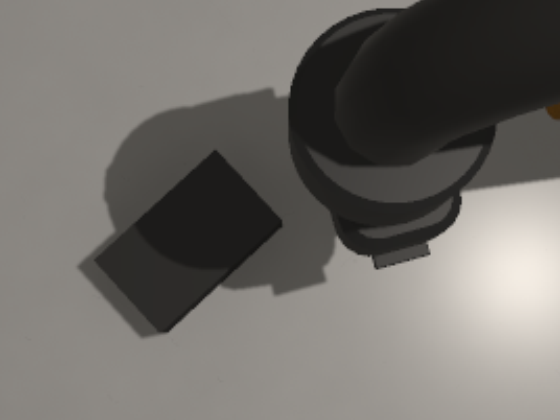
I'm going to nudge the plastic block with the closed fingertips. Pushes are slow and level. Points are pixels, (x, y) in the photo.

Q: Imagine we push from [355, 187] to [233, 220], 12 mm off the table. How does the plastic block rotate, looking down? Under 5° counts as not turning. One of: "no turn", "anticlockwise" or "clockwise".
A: no turn
